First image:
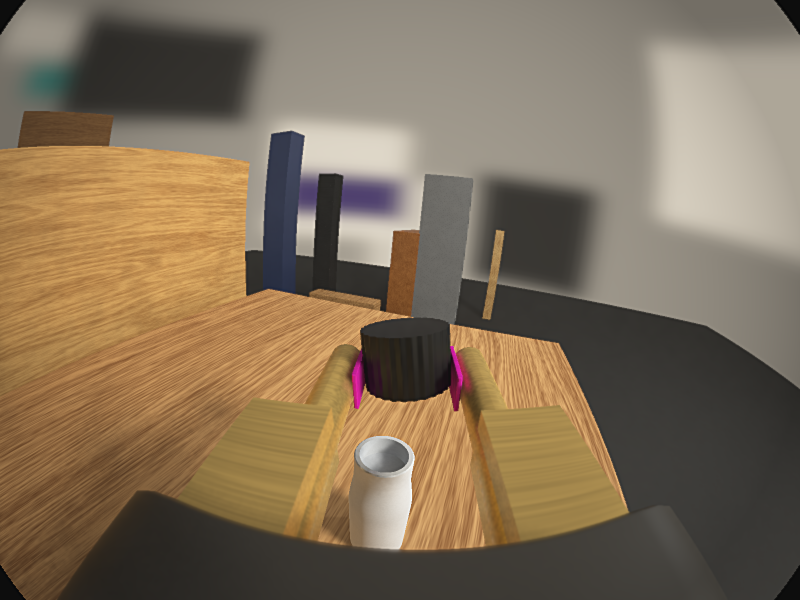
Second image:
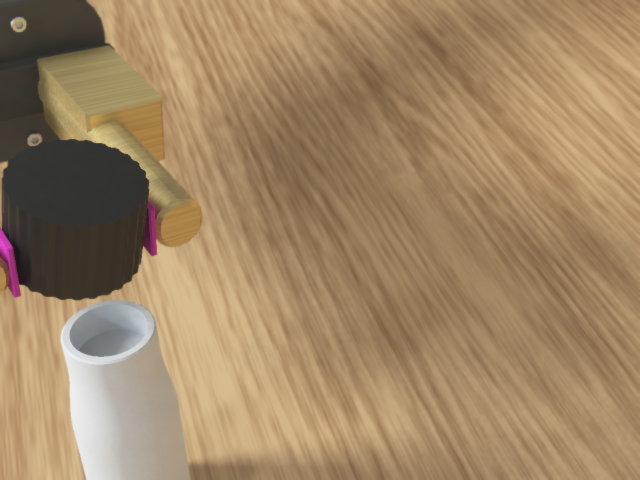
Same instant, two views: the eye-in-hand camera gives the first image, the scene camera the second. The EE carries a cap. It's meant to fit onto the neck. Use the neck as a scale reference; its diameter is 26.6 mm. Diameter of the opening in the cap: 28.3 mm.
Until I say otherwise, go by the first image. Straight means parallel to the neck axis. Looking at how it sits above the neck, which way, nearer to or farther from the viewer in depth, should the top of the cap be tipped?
Toward the viewer
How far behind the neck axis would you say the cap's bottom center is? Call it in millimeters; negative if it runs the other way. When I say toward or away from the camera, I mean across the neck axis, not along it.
+7.1
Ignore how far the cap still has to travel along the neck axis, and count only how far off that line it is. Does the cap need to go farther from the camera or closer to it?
Closer to the camera, by 7.1 mm.
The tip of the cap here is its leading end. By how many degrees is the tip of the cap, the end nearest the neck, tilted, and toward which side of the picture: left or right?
10° to the right
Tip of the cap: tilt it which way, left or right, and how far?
10° to the left
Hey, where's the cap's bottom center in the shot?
[408, 382]
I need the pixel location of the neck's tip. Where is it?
[384, 454]
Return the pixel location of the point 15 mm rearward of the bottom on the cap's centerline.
[406, 347]
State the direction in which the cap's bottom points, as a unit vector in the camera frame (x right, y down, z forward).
[0.07, 0.99, 0.13]
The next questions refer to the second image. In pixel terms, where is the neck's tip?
[108, 329]
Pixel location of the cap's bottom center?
[73, 253]
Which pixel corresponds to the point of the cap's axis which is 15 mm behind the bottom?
[75, 207]
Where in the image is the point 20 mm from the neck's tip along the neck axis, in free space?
[97, 275]
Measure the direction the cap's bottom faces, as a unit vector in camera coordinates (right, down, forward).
[-0.20, 0.75, 0.63]
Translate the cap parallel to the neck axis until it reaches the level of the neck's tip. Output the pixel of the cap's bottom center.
[95, 353]
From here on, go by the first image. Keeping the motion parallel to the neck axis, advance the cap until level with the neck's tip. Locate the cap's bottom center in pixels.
[400, 445]
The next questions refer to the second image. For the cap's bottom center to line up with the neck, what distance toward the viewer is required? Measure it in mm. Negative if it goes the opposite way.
-8.4
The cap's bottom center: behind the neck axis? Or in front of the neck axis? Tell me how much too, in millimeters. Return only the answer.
8.4 mm in front
